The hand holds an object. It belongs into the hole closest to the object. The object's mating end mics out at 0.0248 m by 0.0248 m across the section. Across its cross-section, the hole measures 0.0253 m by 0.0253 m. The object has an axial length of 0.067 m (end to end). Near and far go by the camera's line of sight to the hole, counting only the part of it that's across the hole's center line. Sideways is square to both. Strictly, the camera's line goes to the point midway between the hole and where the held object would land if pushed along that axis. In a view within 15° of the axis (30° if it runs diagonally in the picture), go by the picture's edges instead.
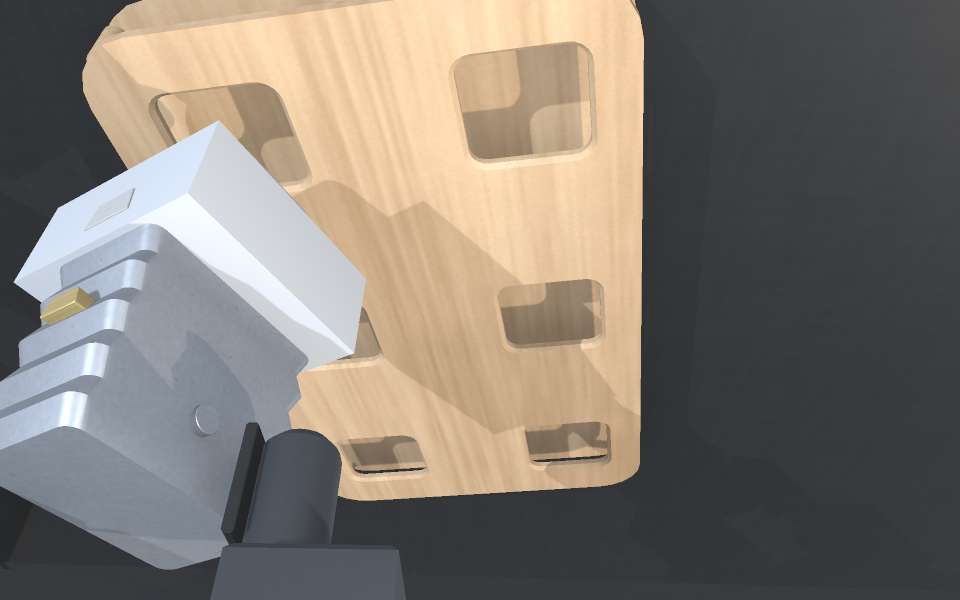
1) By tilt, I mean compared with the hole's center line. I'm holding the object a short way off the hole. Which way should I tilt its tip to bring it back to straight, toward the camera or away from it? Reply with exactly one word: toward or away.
toward
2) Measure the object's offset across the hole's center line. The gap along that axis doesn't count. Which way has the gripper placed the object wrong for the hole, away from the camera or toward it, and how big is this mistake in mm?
Away from the camera, 5.5 mm.
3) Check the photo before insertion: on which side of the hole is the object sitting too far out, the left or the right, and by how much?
The right, 3.6 mm
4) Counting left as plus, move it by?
3.6 mm
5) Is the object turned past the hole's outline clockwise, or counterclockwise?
counterclockwise
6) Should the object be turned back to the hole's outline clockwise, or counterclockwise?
clockwise
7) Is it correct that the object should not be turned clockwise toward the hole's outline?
No
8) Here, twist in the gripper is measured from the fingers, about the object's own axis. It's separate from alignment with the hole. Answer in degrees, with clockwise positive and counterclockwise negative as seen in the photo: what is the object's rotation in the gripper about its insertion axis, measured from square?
-30°
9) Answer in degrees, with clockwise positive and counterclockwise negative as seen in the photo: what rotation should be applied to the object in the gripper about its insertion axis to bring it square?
+30°
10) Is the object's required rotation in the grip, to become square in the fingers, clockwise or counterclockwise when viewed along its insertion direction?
Clockwise
